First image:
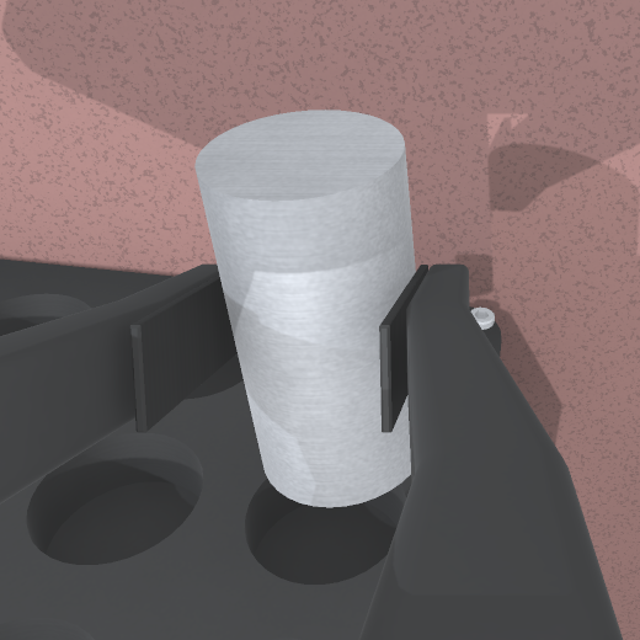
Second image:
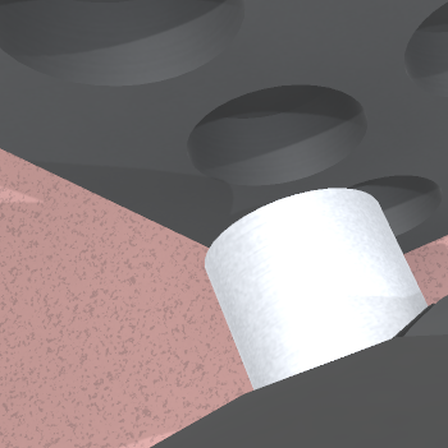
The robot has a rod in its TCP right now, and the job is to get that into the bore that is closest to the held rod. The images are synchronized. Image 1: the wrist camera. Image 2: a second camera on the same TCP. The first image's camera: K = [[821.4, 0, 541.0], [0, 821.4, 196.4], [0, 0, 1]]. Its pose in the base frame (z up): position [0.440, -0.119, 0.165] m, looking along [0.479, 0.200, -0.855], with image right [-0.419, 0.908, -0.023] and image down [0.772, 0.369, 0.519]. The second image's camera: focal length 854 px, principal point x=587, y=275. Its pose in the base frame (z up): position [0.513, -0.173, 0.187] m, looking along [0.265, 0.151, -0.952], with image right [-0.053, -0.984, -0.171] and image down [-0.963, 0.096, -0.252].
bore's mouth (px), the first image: x=327, y=512
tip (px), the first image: x=347, y=440
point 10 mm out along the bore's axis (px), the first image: x=326, y=476
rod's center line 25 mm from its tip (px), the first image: x=330, y=329
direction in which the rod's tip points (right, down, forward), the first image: [-0.01, 0.87, 0.49]
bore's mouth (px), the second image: x=281, y=138
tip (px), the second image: x=296, y=240
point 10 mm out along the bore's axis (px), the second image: x=296, y=189
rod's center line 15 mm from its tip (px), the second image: x=331, y=318
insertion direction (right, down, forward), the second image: [-0.36, -0.88, 0.30]
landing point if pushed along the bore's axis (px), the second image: x=270, y=152
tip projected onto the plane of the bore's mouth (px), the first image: x=348, y=503
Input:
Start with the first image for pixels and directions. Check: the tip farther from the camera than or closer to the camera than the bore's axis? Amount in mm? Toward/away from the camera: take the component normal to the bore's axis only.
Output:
1.4 mm farther
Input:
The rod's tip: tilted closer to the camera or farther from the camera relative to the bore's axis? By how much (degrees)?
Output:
3° closer
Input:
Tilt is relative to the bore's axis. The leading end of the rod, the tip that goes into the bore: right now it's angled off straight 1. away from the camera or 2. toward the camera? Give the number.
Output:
2
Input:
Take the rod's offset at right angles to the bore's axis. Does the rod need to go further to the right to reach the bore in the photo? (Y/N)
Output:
N
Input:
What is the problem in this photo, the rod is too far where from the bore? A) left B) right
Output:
B
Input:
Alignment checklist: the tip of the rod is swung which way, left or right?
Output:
right
